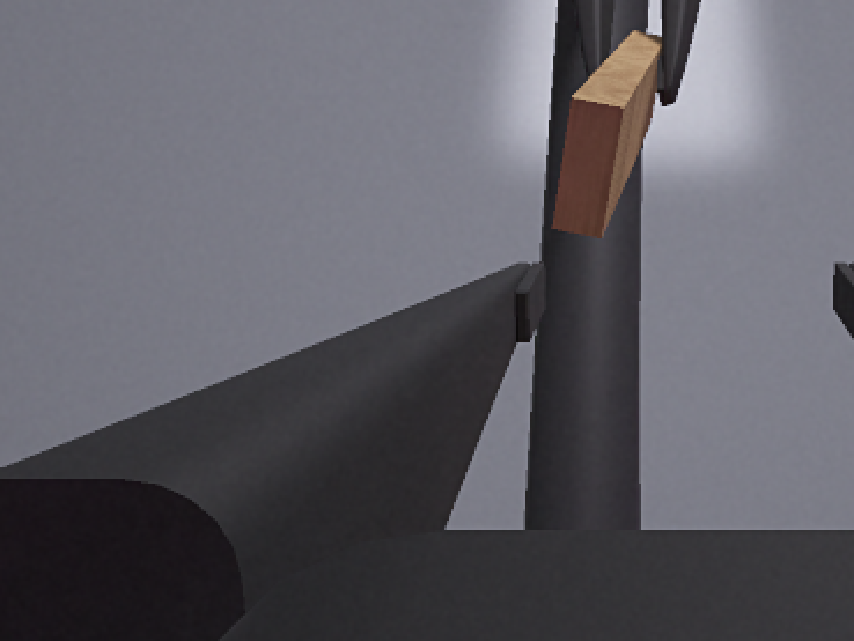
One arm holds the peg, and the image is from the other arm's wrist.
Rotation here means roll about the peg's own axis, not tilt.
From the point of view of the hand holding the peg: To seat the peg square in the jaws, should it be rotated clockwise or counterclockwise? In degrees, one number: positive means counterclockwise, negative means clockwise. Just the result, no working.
-19
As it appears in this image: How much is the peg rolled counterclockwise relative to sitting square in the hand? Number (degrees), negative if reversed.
-19
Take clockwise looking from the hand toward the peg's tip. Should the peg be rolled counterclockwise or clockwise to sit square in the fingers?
clockwise
